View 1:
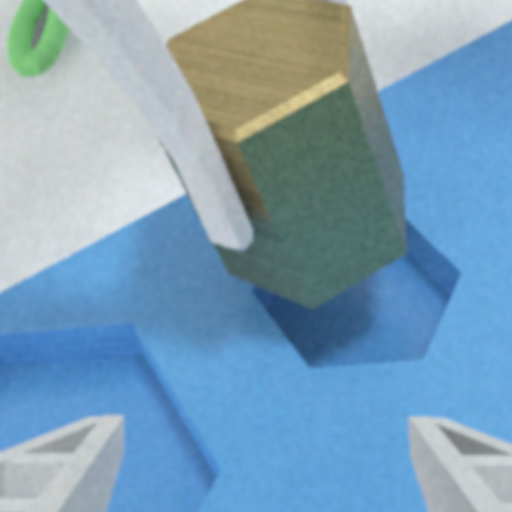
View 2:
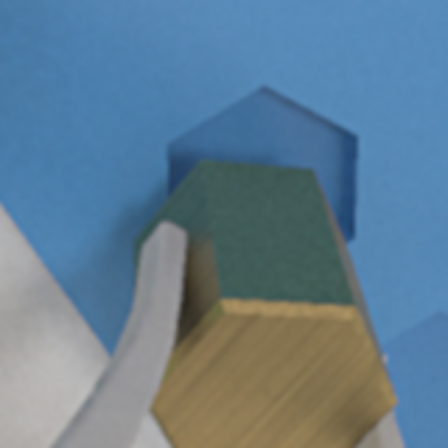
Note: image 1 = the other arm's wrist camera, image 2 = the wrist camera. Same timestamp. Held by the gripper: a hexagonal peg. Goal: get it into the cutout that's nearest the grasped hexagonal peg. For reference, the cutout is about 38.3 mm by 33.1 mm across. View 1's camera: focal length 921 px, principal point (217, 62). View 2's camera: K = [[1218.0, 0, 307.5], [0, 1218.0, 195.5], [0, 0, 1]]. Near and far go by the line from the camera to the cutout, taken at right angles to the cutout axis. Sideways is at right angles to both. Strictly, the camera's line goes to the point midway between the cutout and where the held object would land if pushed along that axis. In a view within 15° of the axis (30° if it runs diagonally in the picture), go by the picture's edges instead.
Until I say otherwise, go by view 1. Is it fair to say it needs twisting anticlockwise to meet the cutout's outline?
No
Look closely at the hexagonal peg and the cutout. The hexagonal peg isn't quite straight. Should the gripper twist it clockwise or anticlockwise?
clockwise
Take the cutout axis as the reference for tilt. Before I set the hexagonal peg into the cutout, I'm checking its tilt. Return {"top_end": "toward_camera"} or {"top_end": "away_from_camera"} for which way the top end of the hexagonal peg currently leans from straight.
{"top_end": "away_from_camera"}
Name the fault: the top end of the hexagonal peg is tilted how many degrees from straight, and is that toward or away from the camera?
3 degrees away from the camera
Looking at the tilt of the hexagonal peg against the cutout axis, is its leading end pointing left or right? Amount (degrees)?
11° right
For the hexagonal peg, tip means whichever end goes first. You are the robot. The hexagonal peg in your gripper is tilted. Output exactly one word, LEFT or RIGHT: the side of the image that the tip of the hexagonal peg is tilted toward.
RIGHT
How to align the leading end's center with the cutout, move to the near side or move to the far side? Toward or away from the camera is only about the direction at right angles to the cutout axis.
near side
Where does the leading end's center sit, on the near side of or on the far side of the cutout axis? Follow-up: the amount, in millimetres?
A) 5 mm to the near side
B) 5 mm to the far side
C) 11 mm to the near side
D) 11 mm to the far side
B
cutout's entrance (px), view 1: (355, 282)
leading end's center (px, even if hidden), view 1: (319, 228)
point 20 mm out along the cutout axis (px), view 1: (349, 211)
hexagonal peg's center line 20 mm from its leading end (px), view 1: (287, 150)
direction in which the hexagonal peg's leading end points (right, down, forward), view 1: [0.33, 0.75, 0.57]
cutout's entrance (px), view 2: (263, 192)
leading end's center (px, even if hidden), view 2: (243, 244)
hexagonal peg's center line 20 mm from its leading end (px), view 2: (255, 313)
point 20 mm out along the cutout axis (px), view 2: (285, 232)
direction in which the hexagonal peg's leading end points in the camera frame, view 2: [-0.14, -0.49, 0.86]
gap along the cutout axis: 10 mm
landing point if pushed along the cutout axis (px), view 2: (234, 223)
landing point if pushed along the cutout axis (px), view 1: (323, 261)
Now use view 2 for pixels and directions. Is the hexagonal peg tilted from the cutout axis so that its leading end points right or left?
right
